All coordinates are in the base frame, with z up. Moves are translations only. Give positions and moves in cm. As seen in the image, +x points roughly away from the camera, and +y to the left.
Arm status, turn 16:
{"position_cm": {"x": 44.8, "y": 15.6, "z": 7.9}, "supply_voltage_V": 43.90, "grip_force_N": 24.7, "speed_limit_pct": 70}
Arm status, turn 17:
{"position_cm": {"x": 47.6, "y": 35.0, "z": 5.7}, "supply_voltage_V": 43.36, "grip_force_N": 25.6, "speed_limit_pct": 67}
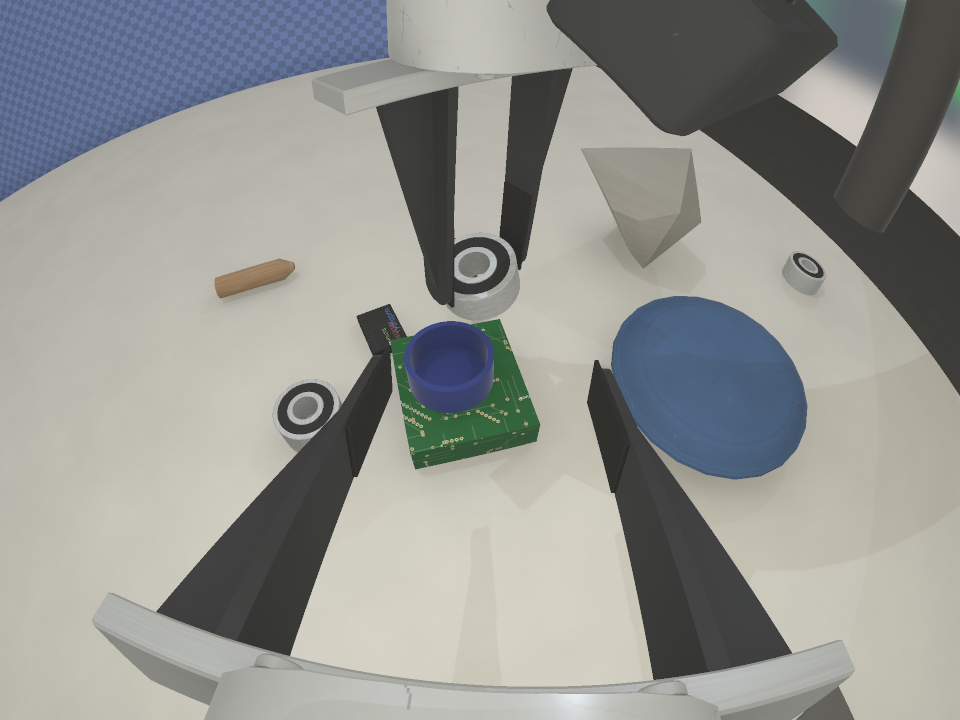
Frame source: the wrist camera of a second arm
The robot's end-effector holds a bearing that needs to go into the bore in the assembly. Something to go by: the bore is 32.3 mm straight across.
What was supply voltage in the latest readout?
43.36 V

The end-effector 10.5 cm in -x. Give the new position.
{"x": 37.1, "y": 35.0, "z": 5.7}
